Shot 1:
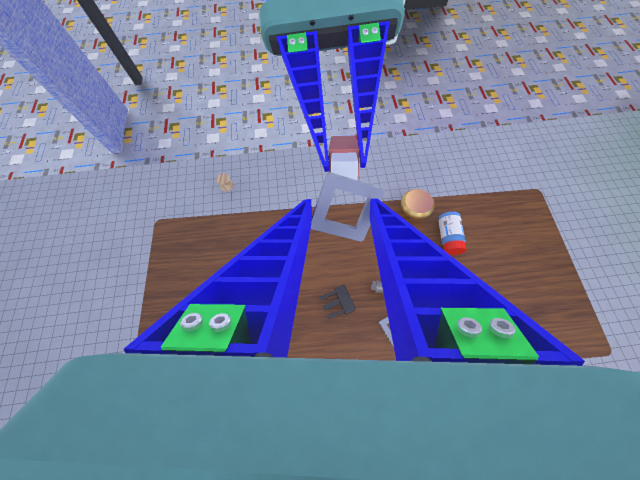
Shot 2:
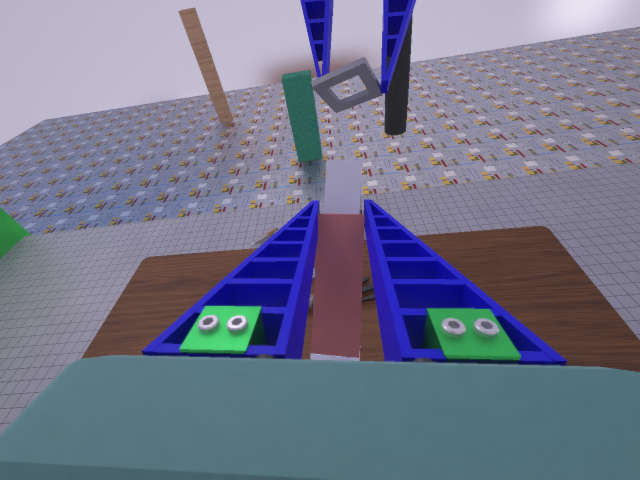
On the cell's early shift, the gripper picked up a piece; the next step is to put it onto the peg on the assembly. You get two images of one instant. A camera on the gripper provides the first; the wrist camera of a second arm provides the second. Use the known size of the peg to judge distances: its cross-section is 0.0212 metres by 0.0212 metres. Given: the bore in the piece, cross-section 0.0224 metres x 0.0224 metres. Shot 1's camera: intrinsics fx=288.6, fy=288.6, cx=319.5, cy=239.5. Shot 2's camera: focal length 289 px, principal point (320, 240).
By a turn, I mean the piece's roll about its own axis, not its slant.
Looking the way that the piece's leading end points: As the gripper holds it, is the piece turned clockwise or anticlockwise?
clockwise
